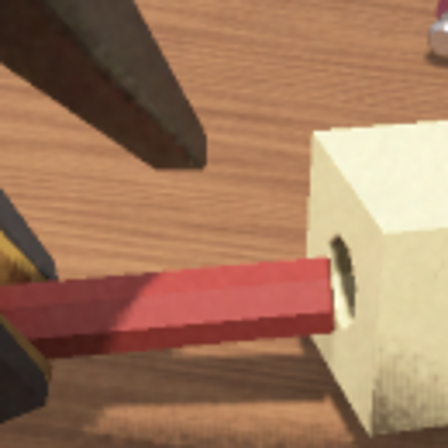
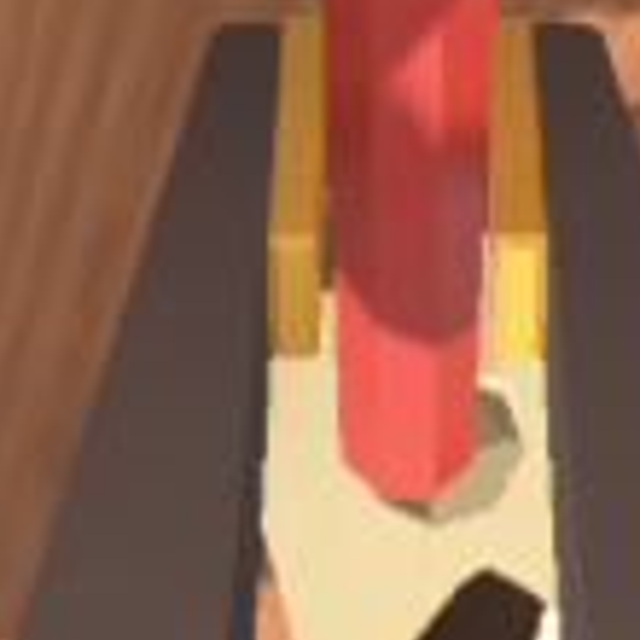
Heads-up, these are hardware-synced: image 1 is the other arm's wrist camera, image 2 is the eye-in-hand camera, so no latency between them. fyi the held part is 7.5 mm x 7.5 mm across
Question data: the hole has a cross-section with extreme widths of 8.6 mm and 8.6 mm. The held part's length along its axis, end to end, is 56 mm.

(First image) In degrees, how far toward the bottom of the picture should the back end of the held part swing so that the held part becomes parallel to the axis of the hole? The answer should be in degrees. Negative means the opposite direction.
1
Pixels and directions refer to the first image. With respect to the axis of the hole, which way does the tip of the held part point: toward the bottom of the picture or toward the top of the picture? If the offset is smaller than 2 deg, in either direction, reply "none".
none
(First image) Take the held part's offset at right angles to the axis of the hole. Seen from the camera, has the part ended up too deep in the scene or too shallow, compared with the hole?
Too shallow
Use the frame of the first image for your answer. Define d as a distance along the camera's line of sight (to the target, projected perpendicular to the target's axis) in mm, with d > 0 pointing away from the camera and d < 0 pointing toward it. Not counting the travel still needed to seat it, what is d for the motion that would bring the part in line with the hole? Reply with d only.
1.1
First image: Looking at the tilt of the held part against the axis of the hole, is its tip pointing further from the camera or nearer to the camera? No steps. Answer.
Nearer
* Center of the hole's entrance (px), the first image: (340, 280)
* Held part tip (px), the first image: (332, 294)
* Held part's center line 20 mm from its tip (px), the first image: (125, 313)
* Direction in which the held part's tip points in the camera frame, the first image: [0.99, -0.09, 0.09]
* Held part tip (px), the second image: (407, 438)
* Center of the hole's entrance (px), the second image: (441, 443)
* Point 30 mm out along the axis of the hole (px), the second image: (291, 272)
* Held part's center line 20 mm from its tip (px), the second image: (407, 245)
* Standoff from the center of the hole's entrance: 1.3 mm
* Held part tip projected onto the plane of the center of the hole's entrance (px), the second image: (412, 444)
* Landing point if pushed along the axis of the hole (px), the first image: (345, 292)
